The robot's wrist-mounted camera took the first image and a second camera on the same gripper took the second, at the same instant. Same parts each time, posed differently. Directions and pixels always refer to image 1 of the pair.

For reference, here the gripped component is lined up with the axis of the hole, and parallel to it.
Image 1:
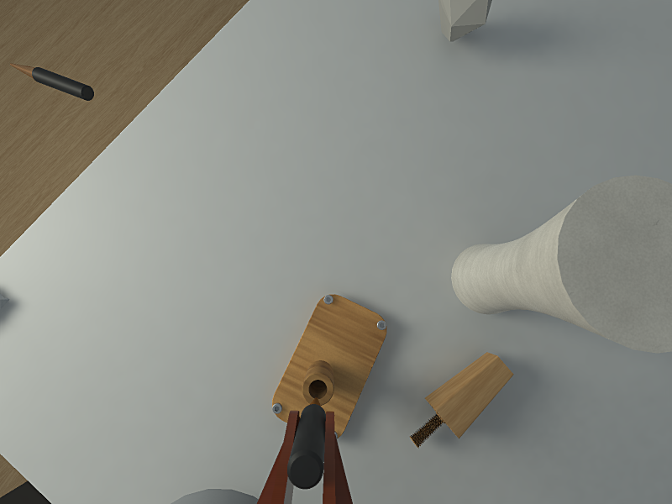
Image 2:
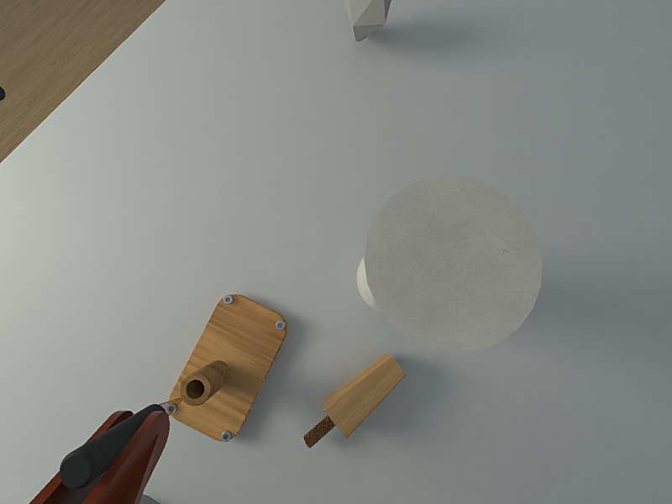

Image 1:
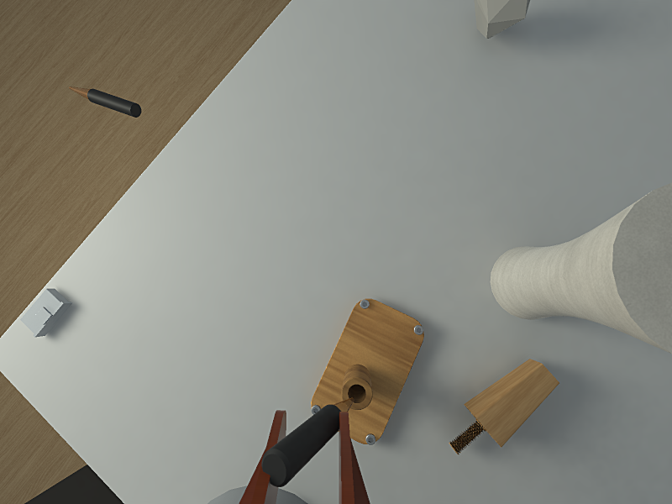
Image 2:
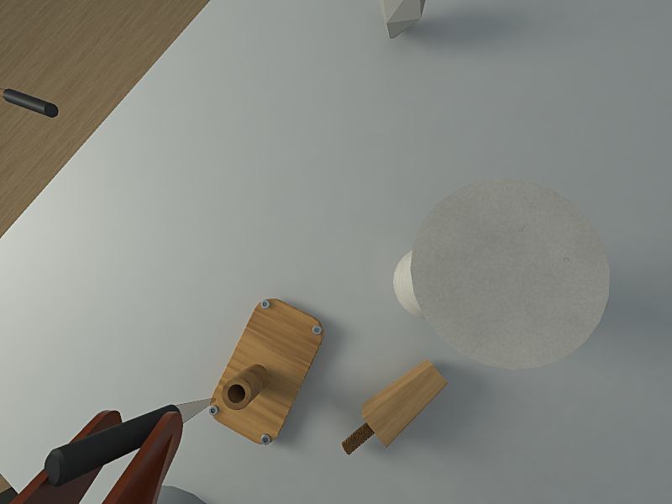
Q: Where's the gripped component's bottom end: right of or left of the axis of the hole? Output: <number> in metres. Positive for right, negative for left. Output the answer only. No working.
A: -0.0021
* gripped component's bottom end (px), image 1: (352,399)
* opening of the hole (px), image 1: (356,393)
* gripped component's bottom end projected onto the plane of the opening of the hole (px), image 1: (353,385)
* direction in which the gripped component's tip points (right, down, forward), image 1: [0.41, 0.10, 0.91]

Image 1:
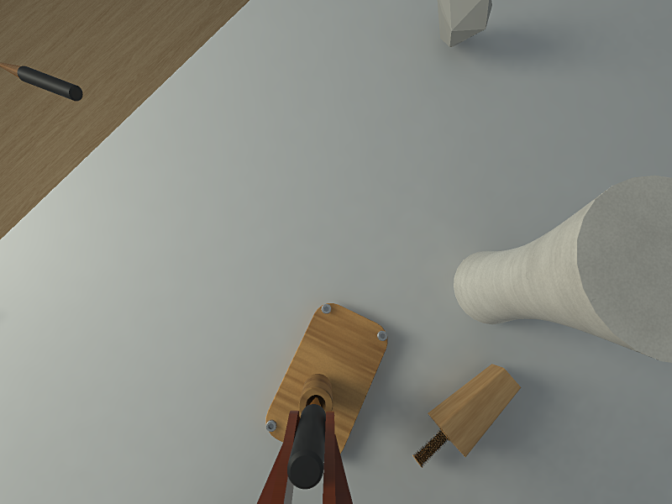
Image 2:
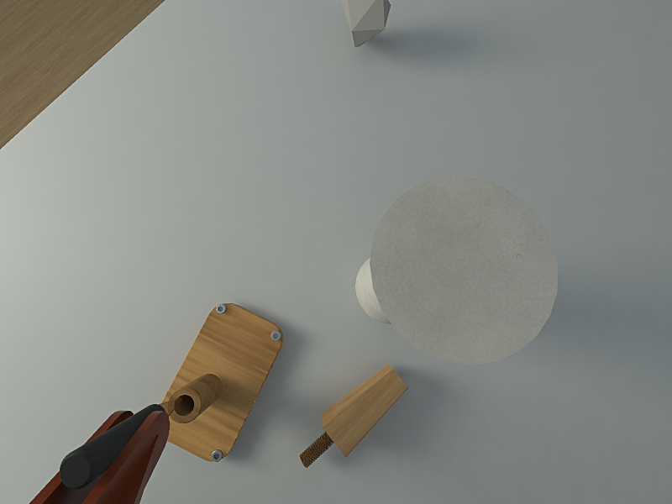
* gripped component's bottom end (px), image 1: (316,399)
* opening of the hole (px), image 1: (315,405)
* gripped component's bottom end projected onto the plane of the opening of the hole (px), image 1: (316,396)
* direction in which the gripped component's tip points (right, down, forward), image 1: [-0.01, 0.14, 0.99]

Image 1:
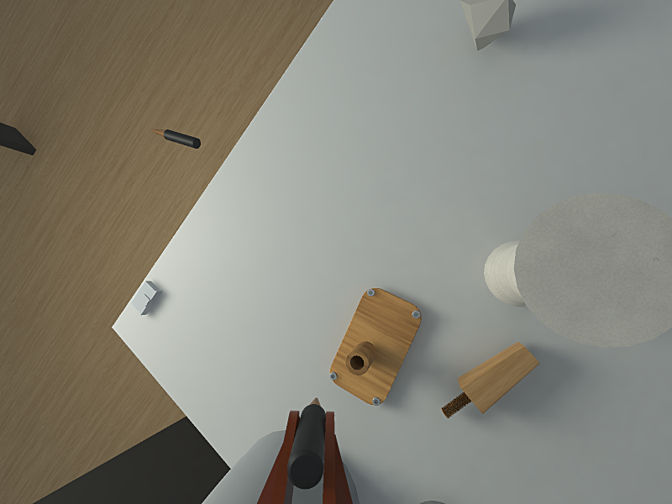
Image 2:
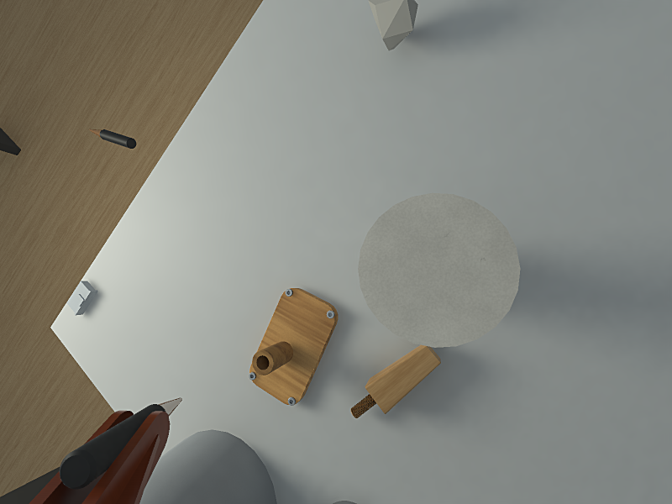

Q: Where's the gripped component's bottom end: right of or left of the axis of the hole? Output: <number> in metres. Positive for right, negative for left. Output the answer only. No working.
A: -0.0042
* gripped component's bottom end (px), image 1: (316,399)
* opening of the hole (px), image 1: (357,362)
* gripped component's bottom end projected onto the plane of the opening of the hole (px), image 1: (350,362)
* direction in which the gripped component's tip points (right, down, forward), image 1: [-0.01, 0.14, 0.99]

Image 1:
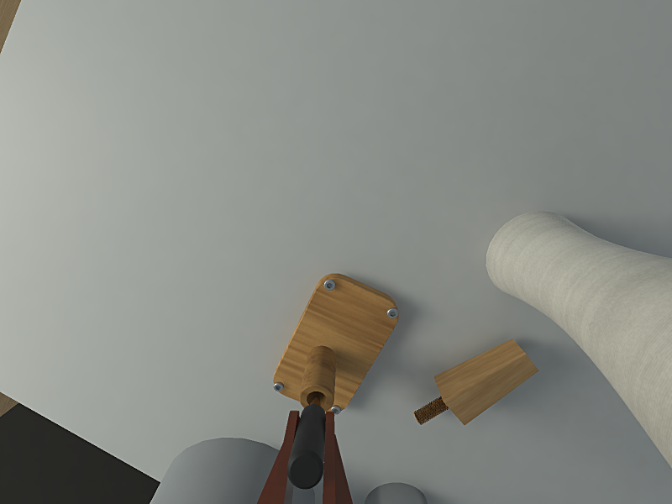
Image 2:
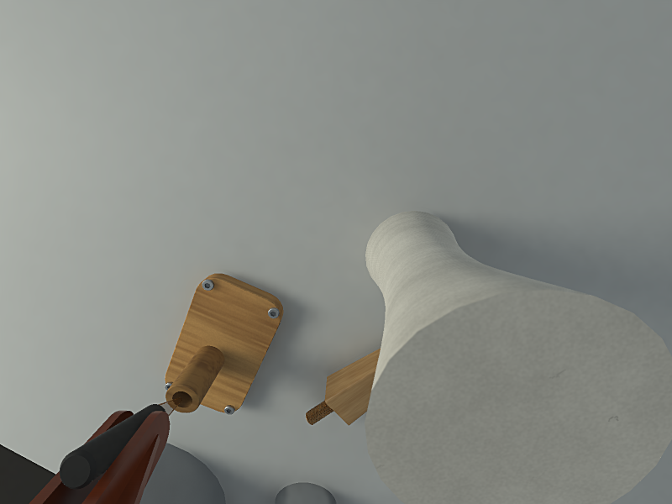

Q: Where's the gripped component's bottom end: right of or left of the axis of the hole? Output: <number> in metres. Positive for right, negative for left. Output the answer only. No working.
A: -0.0002
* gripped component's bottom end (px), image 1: (316,399)
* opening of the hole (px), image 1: (316,399)
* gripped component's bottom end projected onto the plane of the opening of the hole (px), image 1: (316,397)
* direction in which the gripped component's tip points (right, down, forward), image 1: [-0.01, 0.14, 0.99]
